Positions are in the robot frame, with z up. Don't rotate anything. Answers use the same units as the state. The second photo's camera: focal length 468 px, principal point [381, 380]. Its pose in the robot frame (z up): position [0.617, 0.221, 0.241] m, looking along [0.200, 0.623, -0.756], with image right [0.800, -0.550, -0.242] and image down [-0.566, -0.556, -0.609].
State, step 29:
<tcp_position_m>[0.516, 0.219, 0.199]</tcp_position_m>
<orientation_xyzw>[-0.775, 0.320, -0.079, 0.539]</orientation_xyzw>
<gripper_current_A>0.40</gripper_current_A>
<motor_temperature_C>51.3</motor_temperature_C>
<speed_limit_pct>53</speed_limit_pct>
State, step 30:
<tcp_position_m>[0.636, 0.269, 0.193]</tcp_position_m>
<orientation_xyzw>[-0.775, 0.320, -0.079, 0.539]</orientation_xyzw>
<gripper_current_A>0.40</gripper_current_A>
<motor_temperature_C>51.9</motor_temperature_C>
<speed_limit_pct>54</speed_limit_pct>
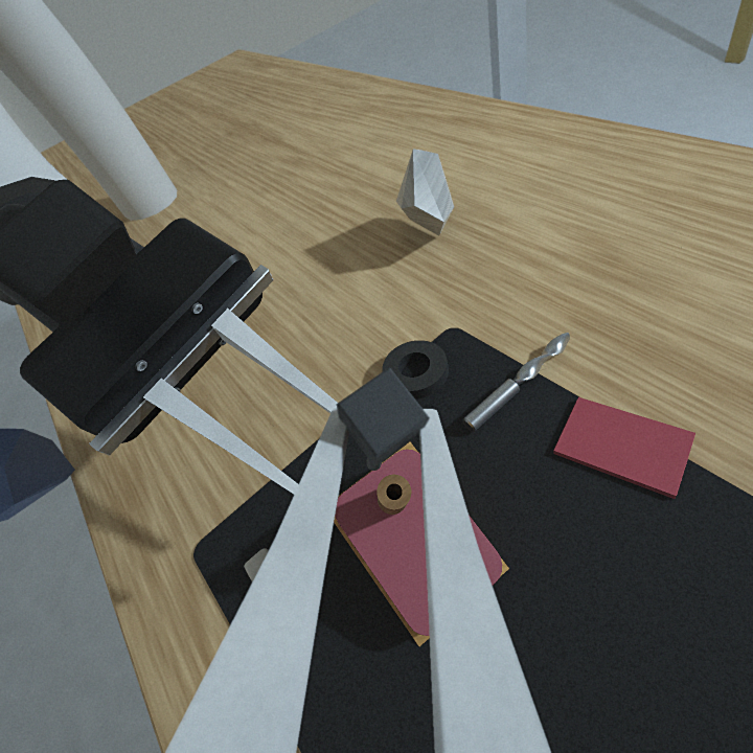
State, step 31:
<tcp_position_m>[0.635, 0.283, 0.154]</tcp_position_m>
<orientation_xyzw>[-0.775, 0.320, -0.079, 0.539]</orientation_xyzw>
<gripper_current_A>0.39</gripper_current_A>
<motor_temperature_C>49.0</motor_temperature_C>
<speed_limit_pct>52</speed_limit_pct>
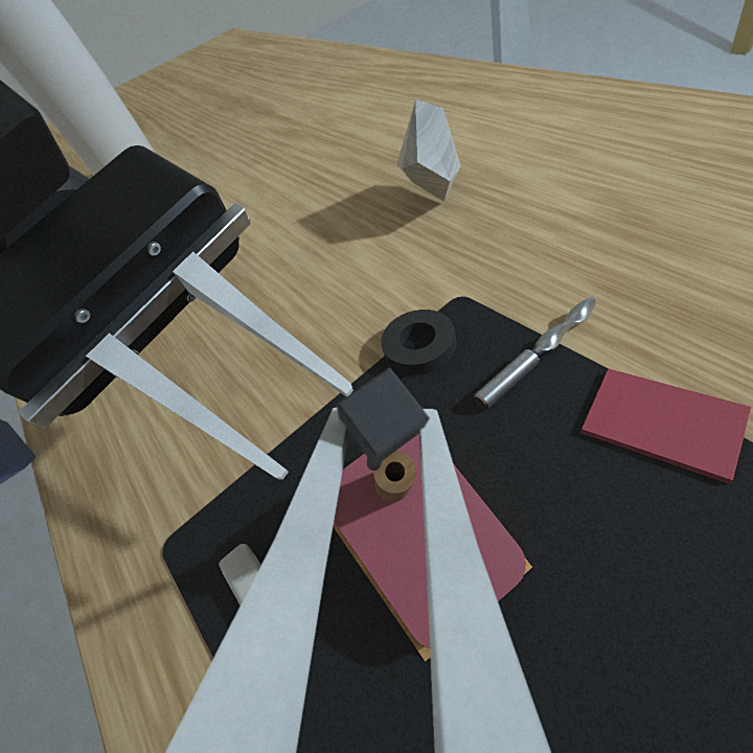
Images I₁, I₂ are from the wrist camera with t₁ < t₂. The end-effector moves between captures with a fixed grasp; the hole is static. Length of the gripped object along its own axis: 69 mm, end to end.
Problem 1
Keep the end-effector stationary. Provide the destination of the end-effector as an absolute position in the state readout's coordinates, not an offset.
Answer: [0.635, 0.283, 0.154]
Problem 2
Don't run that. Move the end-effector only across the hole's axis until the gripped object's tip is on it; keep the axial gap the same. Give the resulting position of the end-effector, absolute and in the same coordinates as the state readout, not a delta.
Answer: [0.639, 0.277, 0.152]
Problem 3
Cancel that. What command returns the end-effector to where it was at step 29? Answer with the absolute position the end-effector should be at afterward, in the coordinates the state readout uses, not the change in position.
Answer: [0.516, 0.219, 0.199]
